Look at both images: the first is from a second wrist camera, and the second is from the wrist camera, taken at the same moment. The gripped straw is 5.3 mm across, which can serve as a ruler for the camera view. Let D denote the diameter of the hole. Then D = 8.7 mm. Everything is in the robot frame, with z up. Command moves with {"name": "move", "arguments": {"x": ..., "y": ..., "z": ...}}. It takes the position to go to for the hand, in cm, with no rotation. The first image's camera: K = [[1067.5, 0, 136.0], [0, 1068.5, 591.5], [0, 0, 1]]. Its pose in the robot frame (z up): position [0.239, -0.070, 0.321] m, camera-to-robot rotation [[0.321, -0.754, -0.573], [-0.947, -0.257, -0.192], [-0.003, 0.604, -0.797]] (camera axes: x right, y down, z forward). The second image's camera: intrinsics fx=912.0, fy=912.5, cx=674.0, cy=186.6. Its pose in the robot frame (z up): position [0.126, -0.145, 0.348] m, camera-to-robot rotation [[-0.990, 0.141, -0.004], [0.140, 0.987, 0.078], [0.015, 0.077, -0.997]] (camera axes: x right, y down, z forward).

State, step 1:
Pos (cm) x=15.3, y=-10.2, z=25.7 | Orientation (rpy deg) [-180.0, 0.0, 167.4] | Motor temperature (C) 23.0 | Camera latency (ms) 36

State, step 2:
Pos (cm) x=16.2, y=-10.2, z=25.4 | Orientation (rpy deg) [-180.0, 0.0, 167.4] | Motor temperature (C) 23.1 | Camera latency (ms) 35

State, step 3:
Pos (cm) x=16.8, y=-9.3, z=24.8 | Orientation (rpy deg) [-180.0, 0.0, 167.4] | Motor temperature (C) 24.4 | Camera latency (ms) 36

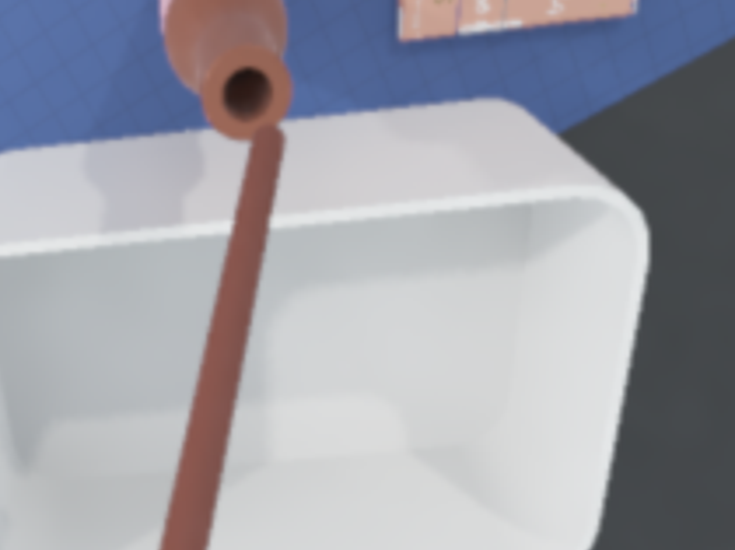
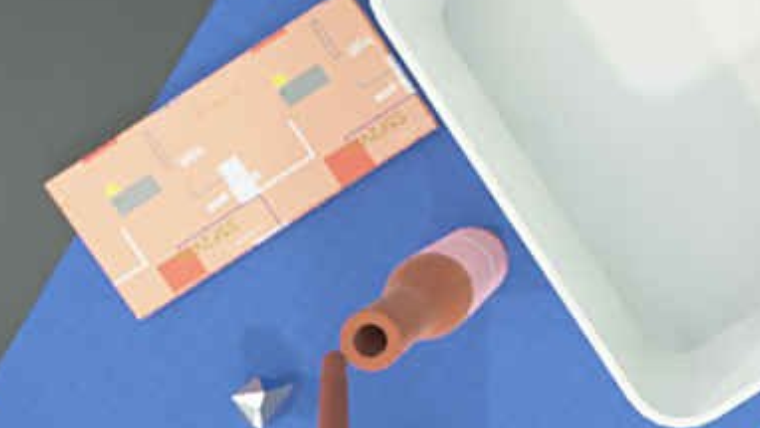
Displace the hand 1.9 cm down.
{"name": "move", "arguments": {"x": 16.8, "y": -9.3, "z": 22.9}}

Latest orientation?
[-180.0, 0.0, 167.4]

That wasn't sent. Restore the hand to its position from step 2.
{"name": "move", "arguments": {"x": 16.2, "y": -10.2, "z": 25.4}}
